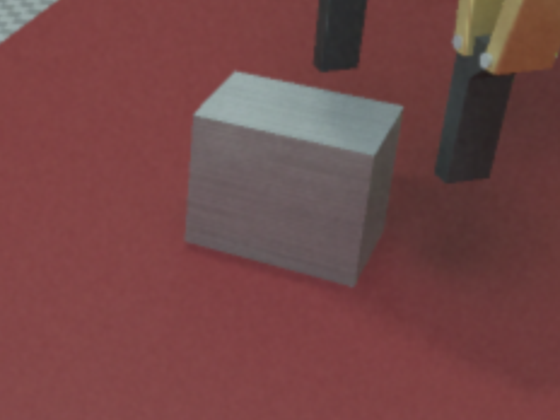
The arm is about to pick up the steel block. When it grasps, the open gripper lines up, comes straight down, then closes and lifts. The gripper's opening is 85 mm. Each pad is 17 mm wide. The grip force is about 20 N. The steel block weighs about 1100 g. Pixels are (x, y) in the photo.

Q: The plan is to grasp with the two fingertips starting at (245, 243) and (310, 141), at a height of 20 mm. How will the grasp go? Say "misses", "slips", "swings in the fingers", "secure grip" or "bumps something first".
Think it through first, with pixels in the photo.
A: Way in: clear.
The fingers overlap it by 33 mm from their tips.
Width at the pads: 42 mm
Once gripped, the pads press on it head-on.
Weight: about 1100 g
Center of mass: (292, 175), 4 mm horizontally from the middle of where it's gripped
The pads can hold that.
Answer: secure grip
